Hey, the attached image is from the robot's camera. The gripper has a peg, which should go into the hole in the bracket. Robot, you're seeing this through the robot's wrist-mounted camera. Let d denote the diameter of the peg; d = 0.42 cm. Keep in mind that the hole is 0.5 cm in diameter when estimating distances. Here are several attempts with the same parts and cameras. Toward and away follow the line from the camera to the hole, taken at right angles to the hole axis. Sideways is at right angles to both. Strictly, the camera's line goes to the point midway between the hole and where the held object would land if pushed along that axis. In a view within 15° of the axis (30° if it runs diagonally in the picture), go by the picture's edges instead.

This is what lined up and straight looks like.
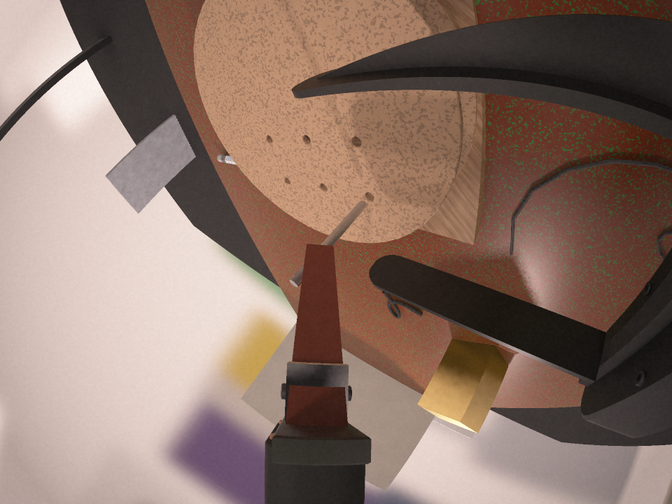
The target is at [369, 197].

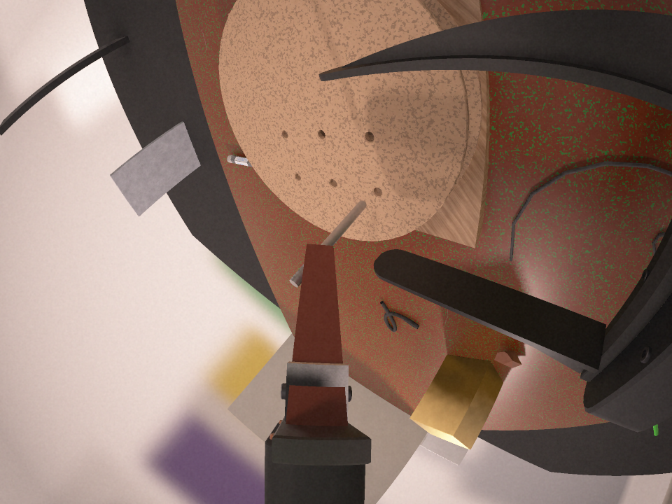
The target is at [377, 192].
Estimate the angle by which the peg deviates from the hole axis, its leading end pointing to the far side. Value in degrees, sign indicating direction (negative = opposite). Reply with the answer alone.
-3
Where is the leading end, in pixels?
[364, 202]
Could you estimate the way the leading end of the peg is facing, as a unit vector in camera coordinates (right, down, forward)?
[0.57, -0.69, 0.45]

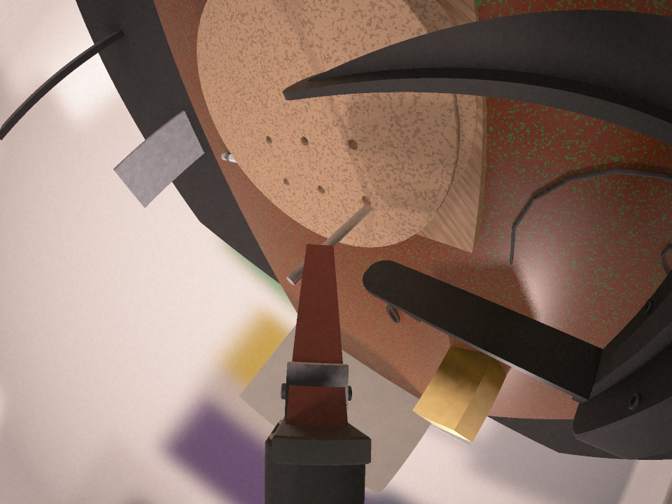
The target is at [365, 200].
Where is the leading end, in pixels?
[369, 206]
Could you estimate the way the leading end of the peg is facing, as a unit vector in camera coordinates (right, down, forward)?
[0.65, -0.63, 0.42]

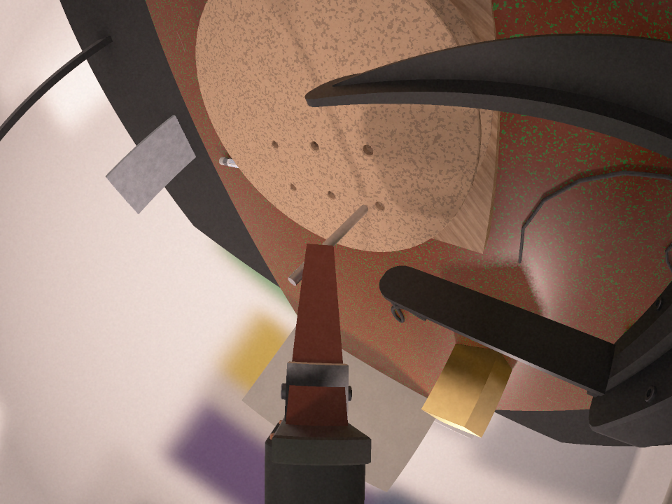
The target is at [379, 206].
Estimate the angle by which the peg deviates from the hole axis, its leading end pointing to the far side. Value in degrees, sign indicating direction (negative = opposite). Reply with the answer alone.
2
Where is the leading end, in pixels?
[366, 206]
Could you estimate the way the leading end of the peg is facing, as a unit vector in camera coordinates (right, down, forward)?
[0.60, -0.63, 0.48]

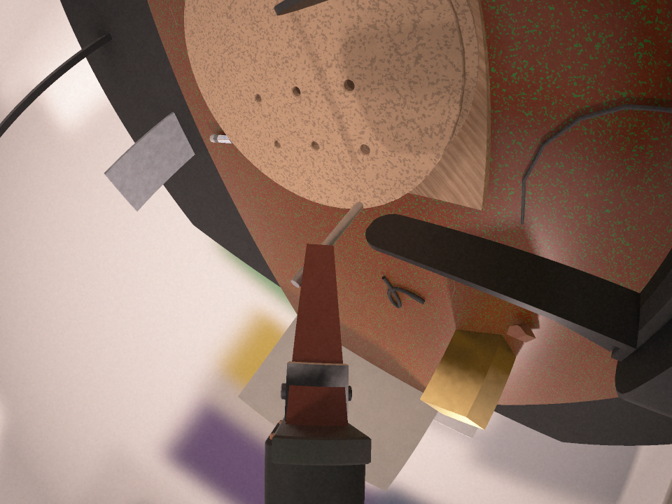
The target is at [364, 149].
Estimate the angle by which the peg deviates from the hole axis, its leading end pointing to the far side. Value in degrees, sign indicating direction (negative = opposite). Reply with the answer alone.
4
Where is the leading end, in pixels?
[361, 203]
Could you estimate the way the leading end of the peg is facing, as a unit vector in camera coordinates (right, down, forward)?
[0.53, -0.68, 0.50]

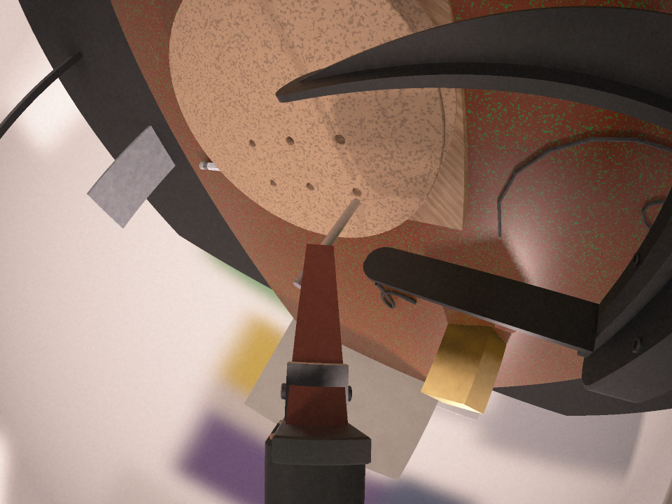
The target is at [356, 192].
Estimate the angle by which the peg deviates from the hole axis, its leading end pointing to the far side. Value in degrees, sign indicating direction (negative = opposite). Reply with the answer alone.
2
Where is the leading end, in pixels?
[357, 200]
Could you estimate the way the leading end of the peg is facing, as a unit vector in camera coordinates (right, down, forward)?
[0.48, -0.73, 0.49]
